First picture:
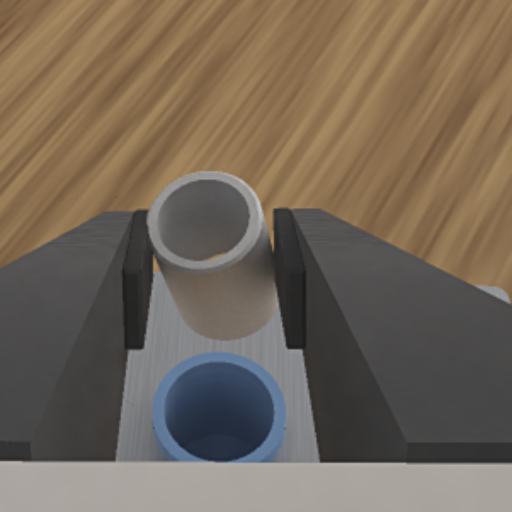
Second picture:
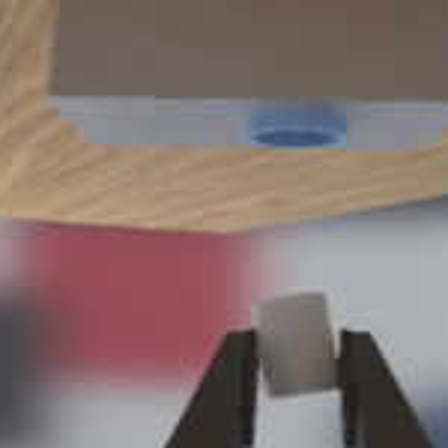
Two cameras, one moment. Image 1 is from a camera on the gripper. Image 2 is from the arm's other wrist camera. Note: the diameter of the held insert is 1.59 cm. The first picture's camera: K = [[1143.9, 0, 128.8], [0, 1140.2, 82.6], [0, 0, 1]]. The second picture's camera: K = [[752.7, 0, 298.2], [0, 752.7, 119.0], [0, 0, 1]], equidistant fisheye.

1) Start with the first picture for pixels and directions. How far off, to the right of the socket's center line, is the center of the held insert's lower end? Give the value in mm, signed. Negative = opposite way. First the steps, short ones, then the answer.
Leading end at [227, 290], socket at [218, 410]
Gap along the axis ≈ 35.1 mm
Pushed straight in, it lands at [228, 409]
Its miss has a component of 9.4 px to the right
Scale that way ≈ 5.95 px/mm
Offset = 9.4 / 5.95 = 1.6 mm
Answer: +1.6
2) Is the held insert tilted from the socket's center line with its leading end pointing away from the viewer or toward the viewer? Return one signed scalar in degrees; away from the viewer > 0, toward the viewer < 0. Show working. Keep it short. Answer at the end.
Leading end at [227, 290]
20 mm back along its center line: [203, 221]
If it were straight, that would be at [227, 205]
The difference has a component of 14.2 px toward the viewer
At about 5.88 px/mm, that's 14.2 / 5.88 = 2.4 mm
Its tail end leans asin(2.4 / 20) = 7° that way, so its leading end points away from the viewer
Answer: +7
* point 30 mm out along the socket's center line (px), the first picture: [217, 310]
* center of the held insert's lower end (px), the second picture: [288, 299]
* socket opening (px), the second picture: [296, 138]
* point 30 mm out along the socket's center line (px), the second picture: [296, 275]
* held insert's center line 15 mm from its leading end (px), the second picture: [300, 368]
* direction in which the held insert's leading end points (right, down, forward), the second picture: [-0.16, -0.93, 0.34]
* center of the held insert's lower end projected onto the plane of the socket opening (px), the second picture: [289, 138]
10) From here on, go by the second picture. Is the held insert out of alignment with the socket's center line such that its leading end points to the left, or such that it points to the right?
left
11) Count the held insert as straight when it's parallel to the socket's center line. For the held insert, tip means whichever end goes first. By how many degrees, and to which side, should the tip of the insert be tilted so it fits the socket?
9° to the right
